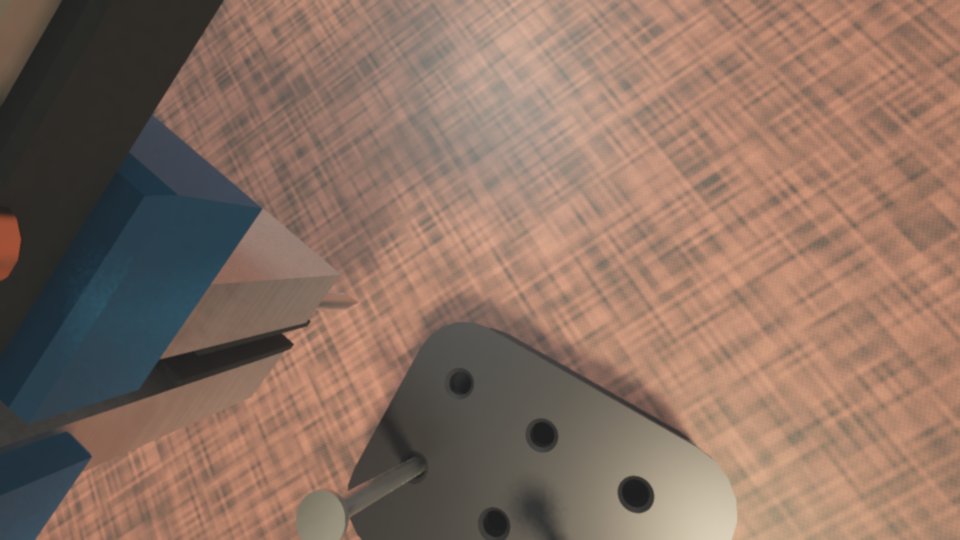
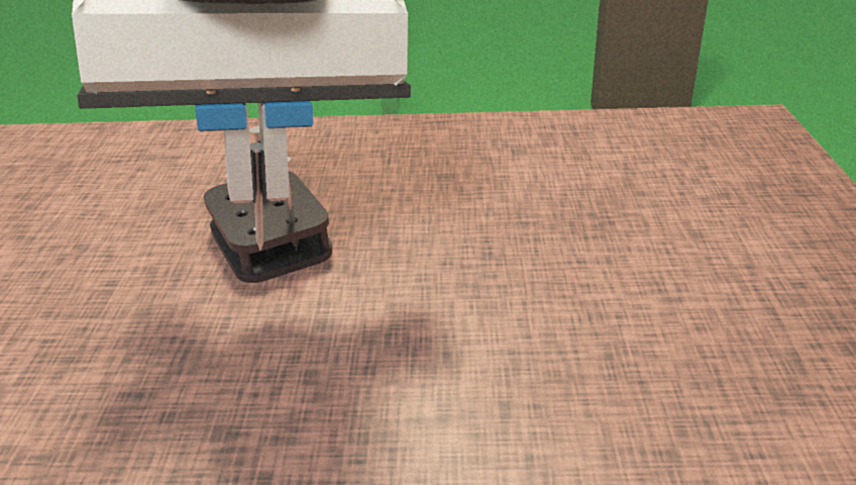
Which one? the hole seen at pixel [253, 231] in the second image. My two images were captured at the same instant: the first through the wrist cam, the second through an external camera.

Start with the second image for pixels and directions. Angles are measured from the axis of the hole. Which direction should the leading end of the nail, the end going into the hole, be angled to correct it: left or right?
right
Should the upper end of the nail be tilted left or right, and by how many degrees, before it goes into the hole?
Left, 7 degrees
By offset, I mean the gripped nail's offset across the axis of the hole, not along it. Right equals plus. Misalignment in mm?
1.5 mm
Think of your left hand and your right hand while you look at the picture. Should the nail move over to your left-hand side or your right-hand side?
It should move over to the left-hand side.
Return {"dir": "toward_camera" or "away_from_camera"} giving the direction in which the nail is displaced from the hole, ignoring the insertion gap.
{"dir": "toward_camera"}
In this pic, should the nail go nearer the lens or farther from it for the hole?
Farther
